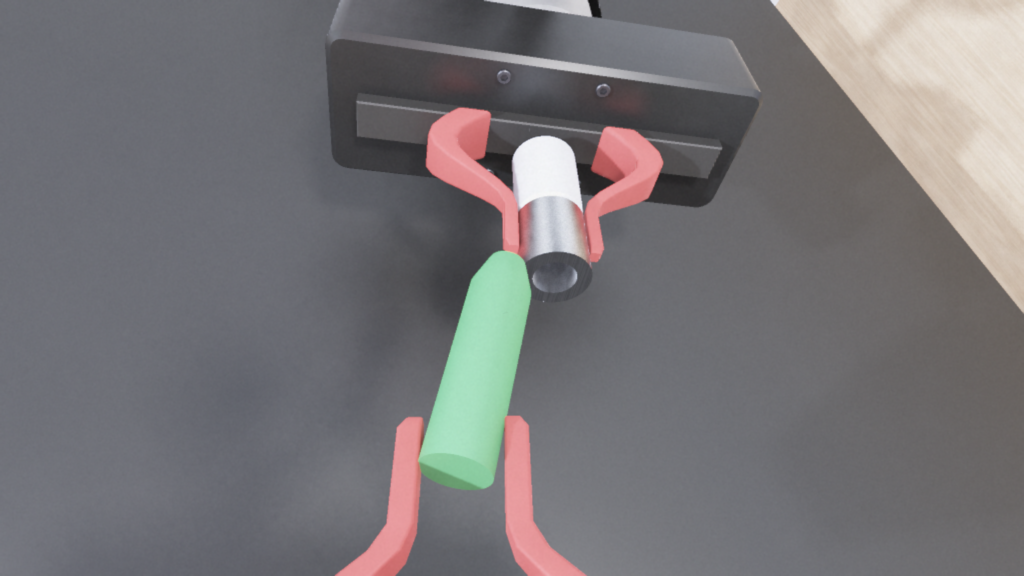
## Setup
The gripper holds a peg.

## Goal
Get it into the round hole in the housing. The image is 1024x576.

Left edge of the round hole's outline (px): (532, 279)
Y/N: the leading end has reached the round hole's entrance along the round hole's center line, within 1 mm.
No
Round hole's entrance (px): (554, 278)
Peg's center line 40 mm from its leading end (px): (465, 433)
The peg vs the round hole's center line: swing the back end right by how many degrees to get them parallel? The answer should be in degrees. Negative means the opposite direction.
11
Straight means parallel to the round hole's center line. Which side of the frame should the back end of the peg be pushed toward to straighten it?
Right
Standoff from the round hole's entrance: 30.0 mm
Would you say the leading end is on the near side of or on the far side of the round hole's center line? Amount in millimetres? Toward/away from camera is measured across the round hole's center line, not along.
Near side, 38.0 mm
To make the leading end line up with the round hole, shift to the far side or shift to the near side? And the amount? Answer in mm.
Far side, 38.0 mm
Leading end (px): (507, 264)
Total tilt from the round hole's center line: 11 degrees
